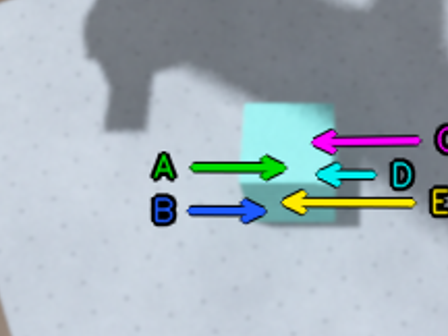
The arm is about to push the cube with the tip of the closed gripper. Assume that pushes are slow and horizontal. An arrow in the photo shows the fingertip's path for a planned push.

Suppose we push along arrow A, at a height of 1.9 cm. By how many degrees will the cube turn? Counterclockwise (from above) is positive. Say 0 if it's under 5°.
0
